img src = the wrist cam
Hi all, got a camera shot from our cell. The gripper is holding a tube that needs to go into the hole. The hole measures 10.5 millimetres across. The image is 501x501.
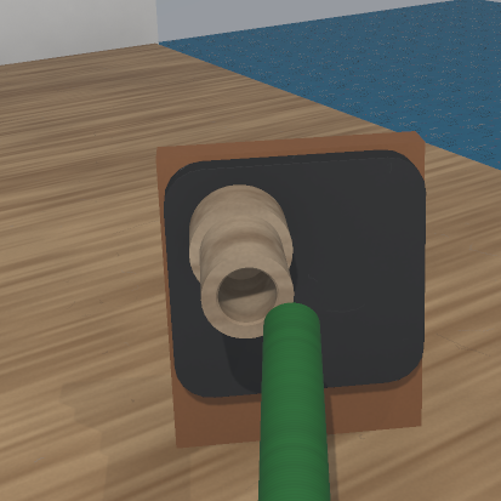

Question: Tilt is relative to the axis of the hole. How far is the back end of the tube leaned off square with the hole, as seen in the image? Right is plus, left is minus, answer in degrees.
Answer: -8°

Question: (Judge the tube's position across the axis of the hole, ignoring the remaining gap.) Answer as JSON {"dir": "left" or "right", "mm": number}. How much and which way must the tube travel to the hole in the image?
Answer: {"dir": "left", "mm": 6.6}

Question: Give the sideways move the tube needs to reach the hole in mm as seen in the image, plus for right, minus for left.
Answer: -6.6 mm

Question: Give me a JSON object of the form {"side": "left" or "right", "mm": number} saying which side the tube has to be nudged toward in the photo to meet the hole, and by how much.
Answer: {"side": "left", "mm": 6.6}

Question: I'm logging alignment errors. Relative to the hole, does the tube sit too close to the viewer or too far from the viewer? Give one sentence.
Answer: It sits too far from the viewer.

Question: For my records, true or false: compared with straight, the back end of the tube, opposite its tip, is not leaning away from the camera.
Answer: False

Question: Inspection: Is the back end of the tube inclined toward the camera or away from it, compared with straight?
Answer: The back end is inclined 9° away from the camera.
